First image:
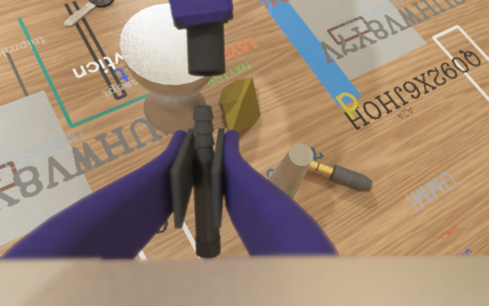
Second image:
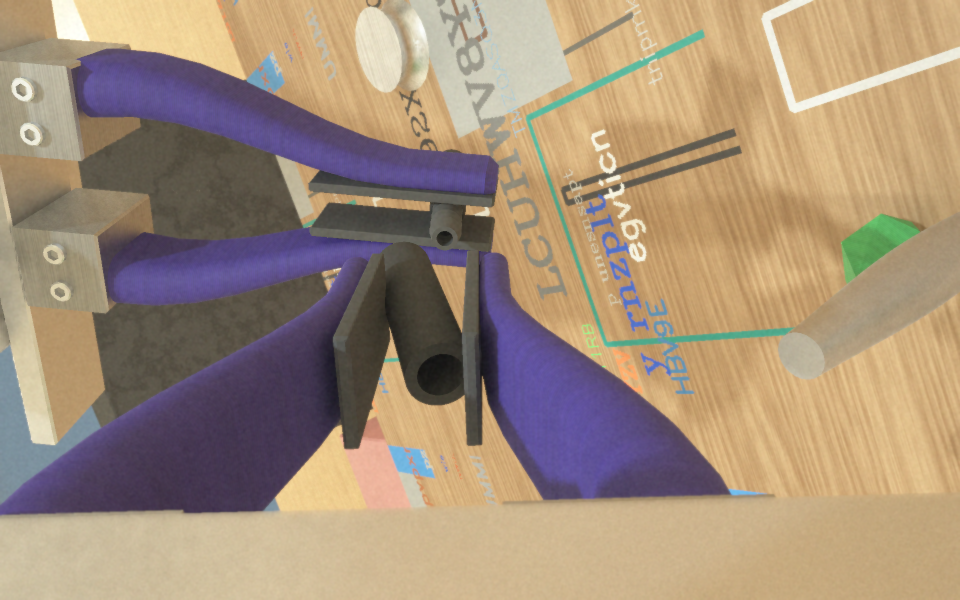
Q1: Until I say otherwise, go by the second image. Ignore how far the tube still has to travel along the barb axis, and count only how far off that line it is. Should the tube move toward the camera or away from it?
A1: toward
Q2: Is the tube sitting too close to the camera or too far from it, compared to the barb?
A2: Too far
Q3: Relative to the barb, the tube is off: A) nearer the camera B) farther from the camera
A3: B
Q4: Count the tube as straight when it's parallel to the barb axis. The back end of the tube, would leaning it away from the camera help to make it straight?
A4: Yes
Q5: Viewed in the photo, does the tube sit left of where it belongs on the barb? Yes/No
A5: Yes
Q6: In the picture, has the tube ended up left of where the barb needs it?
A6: Yes
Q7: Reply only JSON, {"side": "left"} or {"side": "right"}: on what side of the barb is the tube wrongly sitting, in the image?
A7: {"side": "left"}
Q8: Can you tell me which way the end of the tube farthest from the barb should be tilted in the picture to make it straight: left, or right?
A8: Left
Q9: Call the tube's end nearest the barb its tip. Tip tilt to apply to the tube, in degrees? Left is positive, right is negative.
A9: -13°
